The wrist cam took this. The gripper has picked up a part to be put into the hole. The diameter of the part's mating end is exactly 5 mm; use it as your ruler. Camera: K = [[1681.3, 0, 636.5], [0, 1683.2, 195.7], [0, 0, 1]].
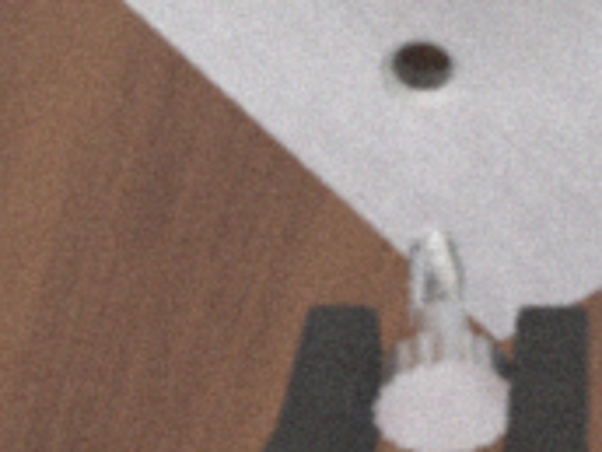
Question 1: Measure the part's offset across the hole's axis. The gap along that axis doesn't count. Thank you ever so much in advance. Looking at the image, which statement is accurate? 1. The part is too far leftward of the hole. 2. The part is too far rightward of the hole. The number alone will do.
2
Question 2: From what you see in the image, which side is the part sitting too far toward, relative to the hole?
The right
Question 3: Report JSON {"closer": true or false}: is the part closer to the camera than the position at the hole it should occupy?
{"closer": false}
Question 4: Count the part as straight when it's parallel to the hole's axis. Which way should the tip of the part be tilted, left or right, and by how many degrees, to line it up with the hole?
Right, 8 degrees
